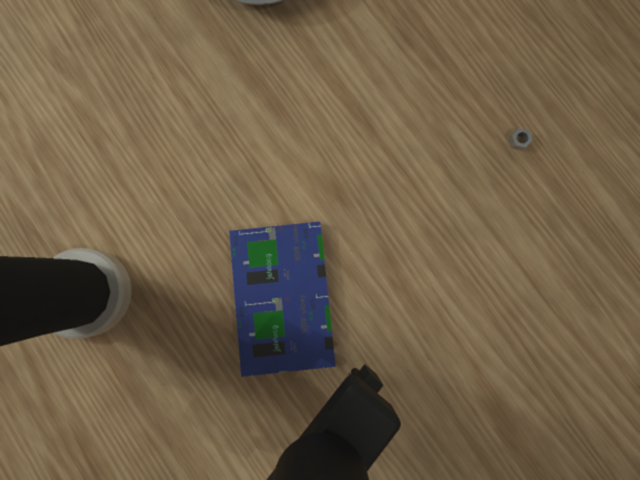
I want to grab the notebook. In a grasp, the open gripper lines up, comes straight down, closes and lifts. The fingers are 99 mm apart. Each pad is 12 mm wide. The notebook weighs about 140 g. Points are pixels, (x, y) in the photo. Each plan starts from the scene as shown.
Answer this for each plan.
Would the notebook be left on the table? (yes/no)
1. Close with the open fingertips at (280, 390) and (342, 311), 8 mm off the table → yes
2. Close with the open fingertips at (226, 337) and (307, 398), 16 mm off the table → yes
